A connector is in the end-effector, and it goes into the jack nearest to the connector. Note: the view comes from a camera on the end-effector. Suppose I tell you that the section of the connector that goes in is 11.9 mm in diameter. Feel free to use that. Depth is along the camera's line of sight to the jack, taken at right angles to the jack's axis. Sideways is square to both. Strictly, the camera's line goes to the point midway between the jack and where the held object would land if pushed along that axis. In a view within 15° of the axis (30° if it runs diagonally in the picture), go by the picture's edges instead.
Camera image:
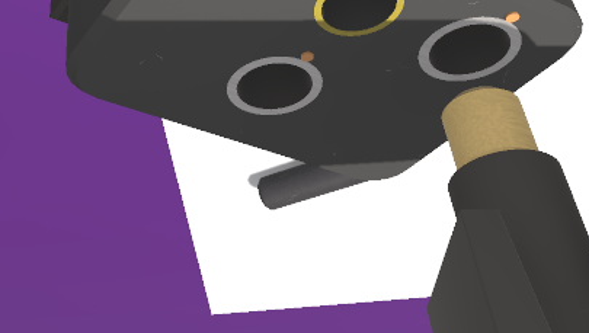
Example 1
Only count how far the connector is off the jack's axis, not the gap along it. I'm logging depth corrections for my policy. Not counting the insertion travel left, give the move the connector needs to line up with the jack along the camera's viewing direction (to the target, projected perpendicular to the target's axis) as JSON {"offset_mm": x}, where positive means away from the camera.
{"offset_mm": -3.4}
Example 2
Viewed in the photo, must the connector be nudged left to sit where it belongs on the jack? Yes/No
No
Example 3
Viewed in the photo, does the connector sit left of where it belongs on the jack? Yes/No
Yes
